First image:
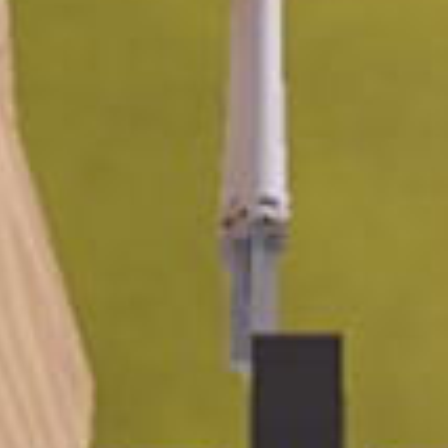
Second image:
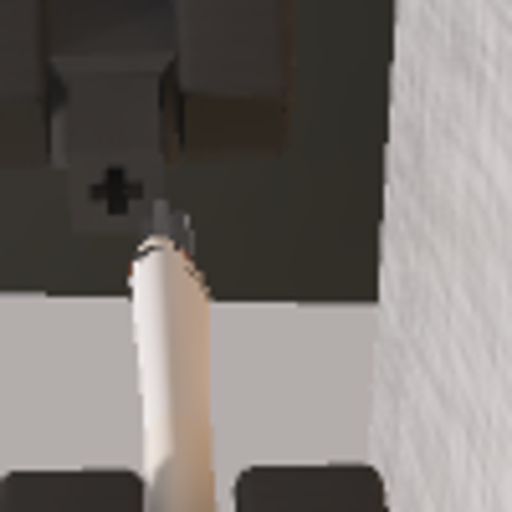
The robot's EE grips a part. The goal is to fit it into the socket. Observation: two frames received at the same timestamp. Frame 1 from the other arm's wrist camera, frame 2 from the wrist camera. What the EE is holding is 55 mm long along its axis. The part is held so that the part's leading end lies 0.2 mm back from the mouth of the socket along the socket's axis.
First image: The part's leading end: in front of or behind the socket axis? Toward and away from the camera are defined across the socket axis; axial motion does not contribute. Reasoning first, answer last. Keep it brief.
The first image: tip at [251, 366], socket at [297, 354]
The second image: tip at [164, 219], socket at [116, 191]
Let g be the gap along the axis, d the offset away from the first image's camera, and s the offset to the right in the first image
s ≈ -3.5 mm
In the first image it looks -0.9 mm out along the axis: 0.9 g - 0.44 d = -0.9
In the second image it looks 2.2 mm out along the axis: 0.49 g + 0.87 d + 0.01 s = 2.2
Solving: g = 0.2 mm, d = 2.5 mm
Final answer: behind
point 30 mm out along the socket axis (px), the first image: [297, 27]
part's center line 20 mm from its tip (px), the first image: [254, 143]
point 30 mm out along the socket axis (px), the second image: [123, 424]
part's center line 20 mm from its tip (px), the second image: [174, 368]
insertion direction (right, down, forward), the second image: [-0.04, -0.38, 0.92]
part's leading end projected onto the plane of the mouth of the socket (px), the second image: [164, 218]
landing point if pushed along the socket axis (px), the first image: [251, 368]
